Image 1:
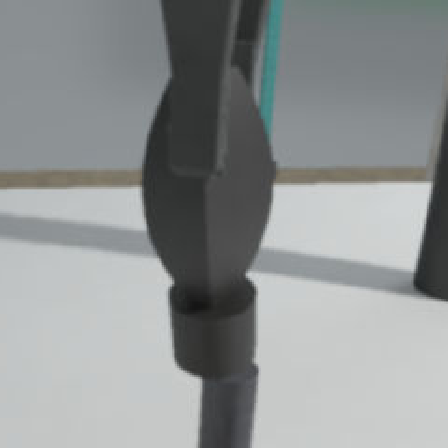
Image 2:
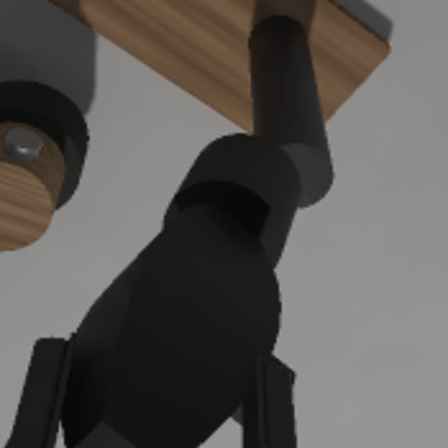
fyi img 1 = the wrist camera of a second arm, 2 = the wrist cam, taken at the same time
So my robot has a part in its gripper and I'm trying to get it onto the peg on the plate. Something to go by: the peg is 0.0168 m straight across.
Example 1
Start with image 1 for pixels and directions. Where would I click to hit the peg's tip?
(230, 367)
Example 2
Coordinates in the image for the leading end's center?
(214, 352)
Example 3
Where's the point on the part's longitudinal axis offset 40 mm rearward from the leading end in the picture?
(209, 221)
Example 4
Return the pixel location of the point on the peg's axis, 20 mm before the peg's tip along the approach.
(235, 304)
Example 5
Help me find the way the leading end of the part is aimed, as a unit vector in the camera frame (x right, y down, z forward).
[0.05, 0.74, 0.67]
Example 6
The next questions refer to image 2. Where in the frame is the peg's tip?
(294, 177)
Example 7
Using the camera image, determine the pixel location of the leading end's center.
(246, 183)
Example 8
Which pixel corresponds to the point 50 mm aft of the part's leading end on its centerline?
(172, 342)
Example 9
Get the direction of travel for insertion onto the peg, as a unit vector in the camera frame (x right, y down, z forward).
[-0.08, -0.43, 0.90]
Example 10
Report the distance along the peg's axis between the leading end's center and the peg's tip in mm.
9.9 mm
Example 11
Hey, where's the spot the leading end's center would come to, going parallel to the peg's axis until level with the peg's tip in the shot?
(245, 157)
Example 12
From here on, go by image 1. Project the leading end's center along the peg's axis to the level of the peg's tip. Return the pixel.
(212, 384)
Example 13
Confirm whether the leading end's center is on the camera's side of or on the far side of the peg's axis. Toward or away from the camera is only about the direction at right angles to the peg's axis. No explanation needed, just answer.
Camera's side
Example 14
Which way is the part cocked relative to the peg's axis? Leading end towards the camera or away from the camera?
Away
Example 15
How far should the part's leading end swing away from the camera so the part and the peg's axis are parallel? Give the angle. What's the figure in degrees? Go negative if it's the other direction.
-14
